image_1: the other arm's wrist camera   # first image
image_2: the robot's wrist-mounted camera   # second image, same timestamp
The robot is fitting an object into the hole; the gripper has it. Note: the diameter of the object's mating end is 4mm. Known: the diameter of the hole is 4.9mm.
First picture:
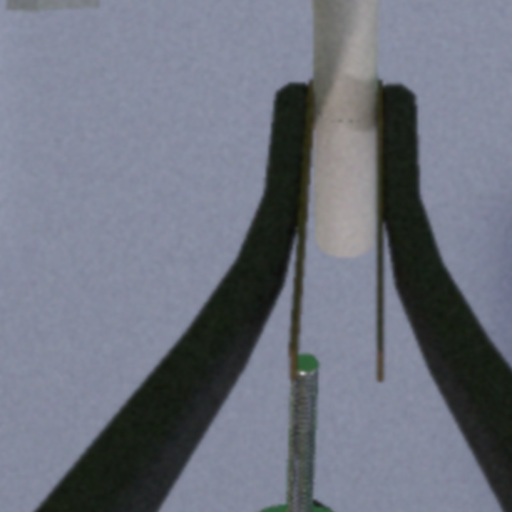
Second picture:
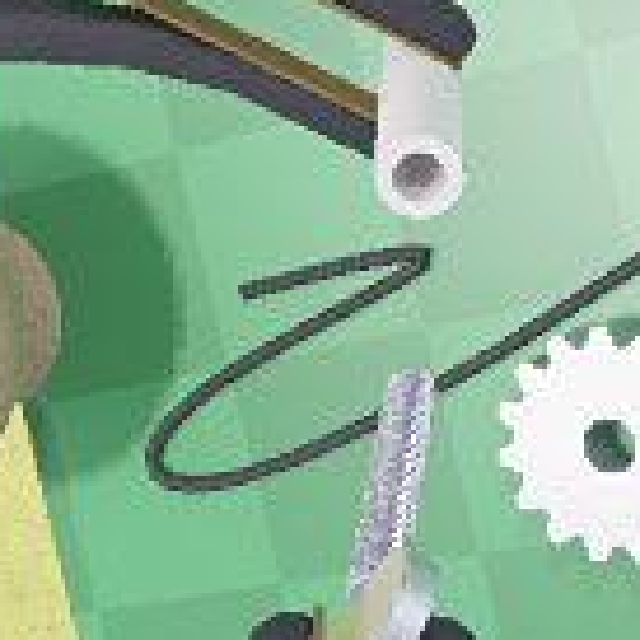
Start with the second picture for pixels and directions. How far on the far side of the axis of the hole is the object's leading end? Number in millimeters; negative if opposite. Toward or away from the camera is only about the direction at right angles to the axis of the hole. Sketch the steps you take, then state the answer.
The second picture: tip at (411, 387), hole at (419, 177)
The first picture: tip at (305, 362), hole at (345, 236)
Let g be the gap along the axis, d the offset away from the second picture's camera, and s the offset to the right in the second picture
s ≈ -0.3 mm
In the second picture it looks 16.5 mm out along the axis: 0.43 g + 0.9 d = 16.5
In the first picture it looks 16.7 mm out along the axis: 0.75 g - 0.34 d - 0.57 s = 16.7
Solving: g = 24.9 mm, d = 6.4 mm
So: 6.4
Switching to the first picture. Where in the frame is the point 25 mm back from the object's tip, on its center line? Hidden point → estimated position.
(299, 498)
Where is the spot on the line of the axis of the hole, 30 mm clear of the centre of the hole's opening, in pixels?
(345, 406)
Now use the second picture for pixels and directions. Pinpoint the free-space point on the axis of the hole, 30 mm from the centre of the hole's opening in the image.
(416, 348)
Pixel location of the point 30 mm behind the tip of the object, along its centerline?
(370, 620)
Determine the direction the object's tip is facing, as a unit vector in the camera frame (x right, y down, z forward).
[0.10, -0.41, 0.91]
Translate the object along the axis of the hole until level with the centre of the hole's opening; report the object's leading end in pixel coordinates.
(415, 241)
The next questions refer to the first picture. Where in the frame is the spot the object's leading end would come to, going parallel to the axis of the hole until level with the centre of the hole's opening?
(302, 220)
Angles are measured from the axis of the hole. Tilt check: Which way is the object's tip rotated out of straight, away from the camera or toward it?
The tip is rotated 4° away from the camera.
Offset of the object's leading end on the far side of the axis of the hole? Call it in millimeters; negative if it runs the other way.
3.1
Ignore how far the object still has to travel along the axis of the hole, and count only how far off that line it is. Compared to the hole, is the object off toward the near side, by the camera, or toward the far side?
Toward the far side, 3.1 mm.
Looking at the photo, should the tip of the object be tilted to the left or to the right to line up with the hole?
To the left.
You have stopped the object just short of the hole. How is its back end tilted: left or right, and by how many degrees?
Left, 3°
